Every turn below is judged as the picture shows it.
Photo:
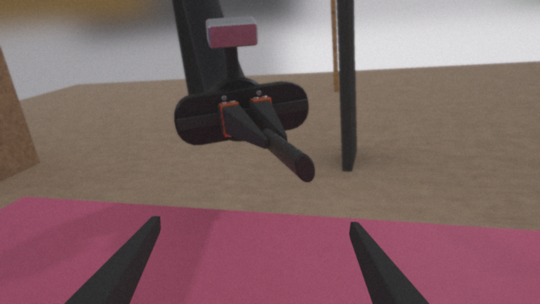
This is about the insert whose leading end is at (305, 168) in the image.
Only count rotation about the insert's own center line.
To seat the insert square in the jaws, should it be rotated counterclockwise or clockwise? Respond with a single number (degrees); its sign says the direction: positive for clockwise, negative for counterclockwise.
+14
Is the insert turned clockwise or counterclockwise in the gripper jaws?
counterclockwise
